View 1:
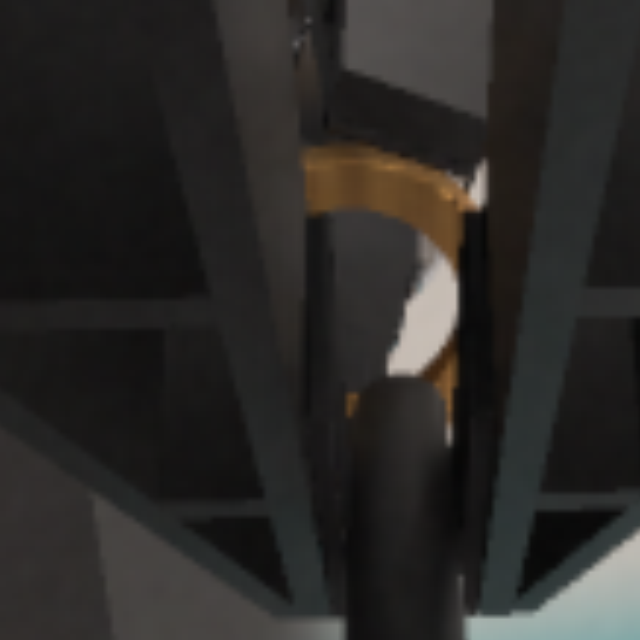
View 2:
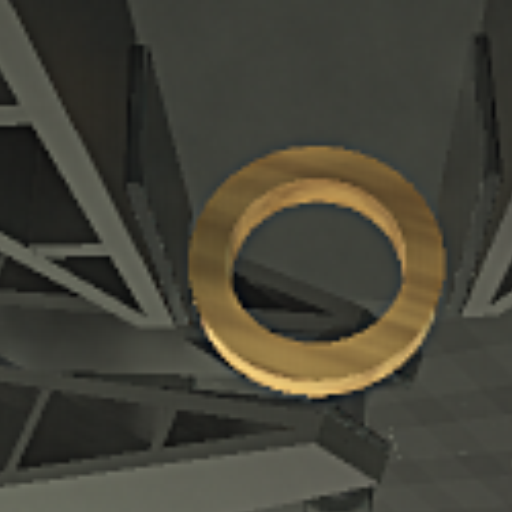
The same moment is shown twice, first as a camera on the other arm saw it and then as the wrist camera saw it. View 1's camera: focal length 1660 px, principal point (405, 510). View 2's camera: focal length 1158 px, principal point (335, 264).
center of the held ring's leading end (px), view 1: (351, 316)
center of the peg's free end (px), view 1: (400, 417)
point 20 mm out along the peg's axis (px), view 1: (398, 321)
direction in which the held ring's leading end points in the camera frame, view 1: [0.01, 0.45, -0.89]
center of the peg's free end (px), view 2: (341, 357)
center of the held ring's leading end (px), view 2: (317, 278)
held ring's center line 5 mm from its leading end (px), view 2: (316, 259)
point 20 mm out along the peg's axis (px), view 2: (342, 289)
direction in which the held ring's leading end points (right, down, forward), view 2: [0.00, 0.38, 0.92]
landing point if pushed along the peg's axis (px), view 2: (318, 316)
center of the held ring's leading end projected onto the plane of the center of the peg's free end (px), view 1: (349, 369)

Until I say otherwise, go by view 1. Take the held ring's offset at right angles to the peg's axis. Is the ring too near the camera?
Yes

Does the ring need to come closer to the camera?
No.

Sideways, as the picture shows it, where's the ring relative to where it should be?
Too far left

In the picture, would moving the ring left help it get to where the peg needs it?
No
